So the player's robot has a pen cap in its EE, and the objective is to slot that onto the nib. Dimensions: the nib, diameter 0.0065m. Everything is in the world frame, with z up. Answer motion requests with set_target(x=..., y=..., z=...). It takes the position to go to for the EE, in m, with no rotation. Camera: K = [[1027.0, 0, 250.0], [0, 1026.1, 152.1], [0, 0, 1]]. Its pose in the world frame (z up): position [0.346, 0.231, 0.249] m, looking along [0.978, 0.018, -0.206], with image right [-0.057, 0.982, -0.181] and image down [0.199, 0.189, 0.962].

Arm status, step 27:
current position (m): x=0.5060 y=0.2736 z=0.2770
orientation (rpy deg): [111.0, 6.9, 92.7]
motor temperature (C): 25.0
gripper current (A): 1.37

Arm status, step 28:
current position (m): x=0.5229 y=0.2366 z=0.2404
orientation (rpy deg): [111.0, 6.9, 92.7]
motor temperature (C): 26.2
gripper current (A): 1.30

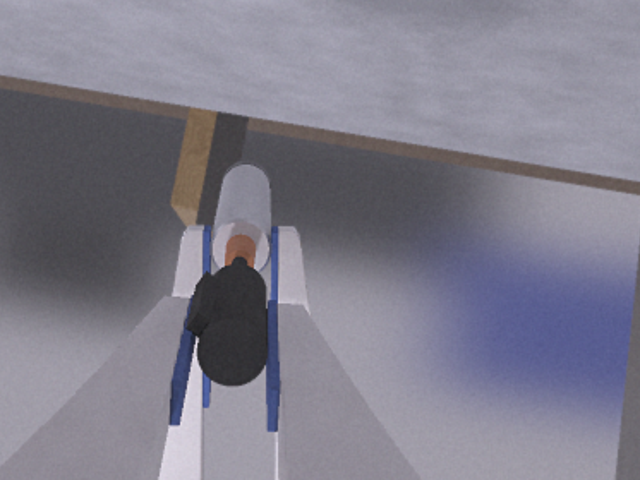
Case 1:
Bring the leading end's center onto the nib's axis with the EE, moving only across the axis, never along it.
set_target(x=0.5229, y=0.2366, z=0.2404)
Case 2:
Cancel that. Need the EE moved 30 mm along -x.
set_target(x=0.4929, y=0.2366, z=0.2404)
